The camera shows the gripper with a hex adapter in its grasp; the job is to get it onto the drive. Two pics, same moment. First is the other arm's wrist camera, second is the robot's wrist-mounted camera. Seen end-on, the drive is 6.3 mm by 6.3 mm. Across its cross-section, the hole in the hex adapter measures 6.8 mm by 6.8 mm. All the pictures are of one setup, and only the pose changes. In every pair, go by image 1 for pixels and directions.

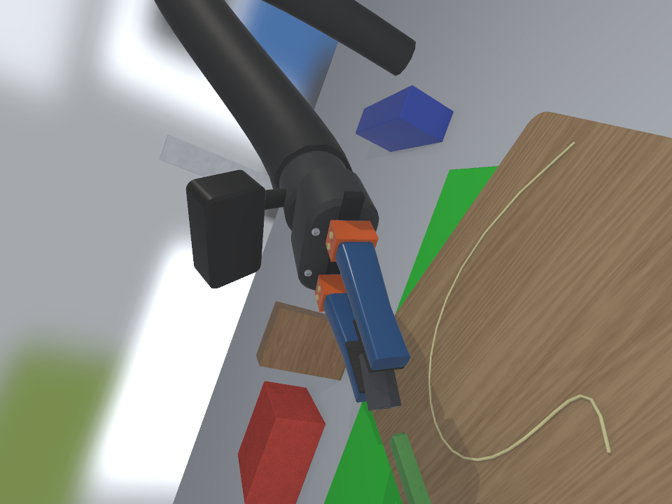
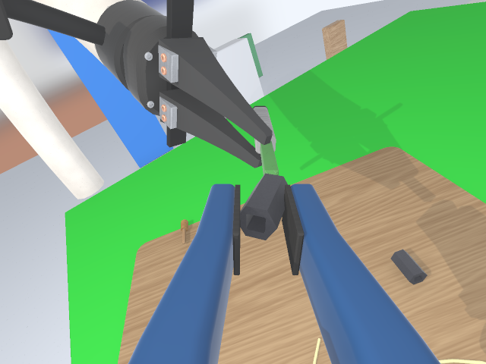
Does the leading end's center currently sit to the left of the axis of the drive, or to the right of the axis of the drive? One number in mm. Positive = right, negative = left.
-1.3

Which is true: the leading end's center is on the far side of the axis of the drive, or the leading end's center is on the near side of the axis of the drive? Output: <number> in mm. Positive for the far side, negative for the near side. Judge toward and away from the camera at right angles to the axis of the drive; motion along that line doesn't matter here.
-0.9

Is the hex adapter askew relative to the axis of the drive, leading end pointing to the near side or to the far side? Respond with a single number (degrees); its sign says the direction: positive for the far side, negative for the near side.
18

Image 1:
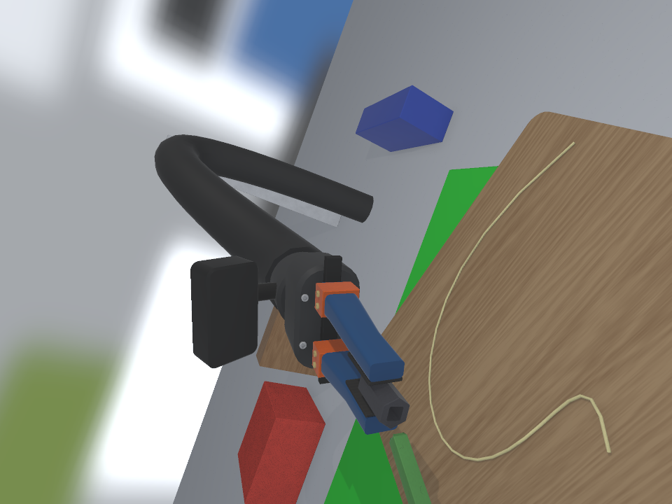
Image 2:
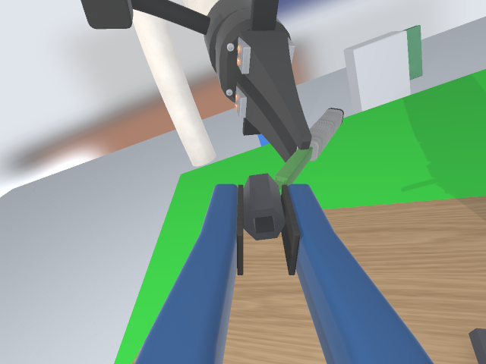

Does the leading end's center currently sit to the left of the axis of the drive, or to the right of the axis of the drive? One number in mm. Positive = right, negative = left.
2.2

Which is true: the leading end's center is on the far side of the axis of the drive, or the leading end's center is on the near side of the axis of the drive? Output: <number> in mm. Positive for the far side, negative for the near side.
-5.5

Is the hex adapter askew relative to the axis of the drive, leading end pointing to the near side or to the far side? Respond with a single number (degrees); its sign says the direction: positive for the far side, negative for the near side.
-26

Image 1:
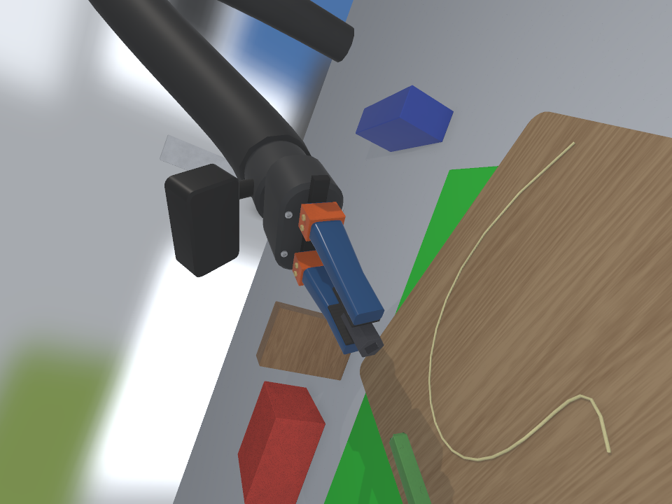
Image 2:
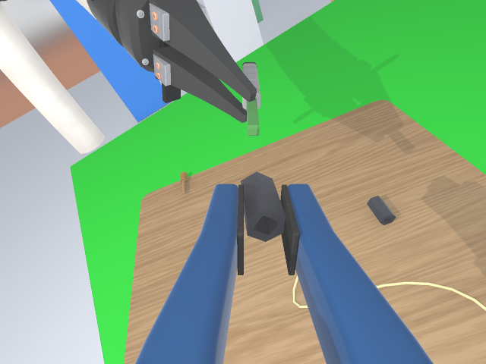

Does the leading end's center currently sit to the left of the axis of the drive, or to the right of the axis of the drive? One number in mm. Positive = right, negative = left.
1.9

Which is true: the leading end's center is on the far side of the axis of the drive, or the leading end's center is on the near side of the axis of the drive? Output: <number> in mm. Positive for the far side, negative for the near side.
0.9

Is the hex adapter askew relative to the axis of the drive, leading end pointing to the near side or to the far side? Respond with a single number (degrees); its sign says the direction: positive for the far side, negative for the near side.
-2

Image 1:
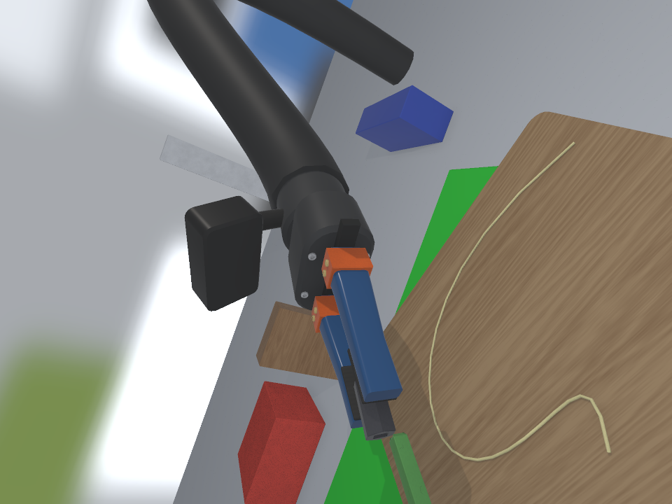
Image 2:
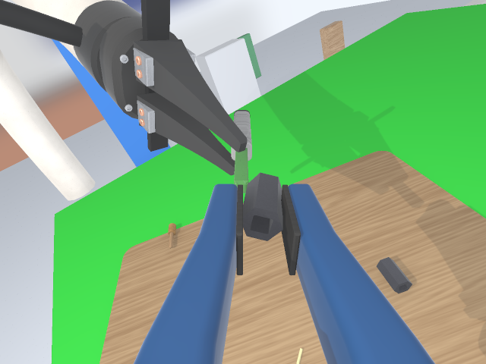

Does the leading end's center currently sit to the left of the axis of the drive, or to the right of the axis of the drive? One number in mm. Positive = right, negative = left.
-6.7

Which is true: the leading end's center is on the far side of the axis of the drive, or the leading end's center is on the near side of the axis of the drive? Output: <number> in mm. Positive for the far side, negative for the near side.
8.0

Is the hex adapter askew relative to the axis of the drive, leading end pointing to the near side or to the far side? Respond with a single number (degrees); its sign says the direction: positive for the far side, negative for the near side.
7

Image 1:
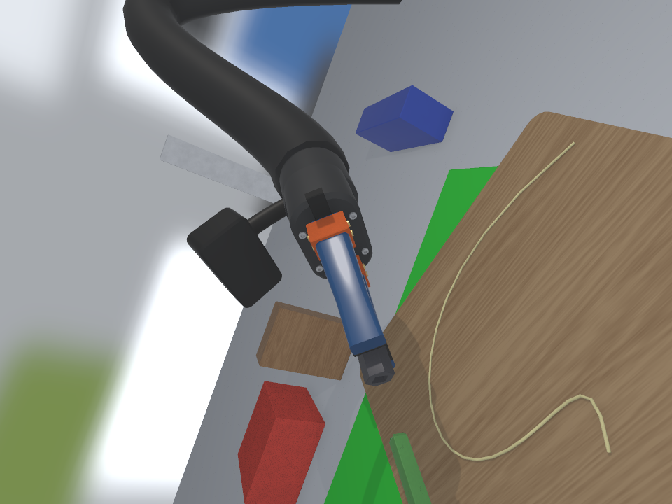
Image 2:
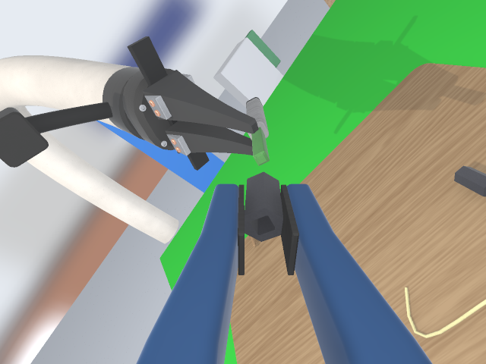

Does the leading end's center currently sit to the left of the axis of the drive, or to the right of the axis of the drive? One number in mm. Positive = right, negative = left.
0.9

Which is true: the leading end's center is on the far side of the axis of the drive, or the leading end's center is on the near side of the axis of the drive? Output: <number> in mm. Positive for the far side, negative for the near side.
-1.1

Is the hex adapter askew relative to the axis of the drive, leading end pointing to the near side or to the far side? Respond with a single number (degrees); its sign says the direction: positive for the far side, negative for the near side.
3
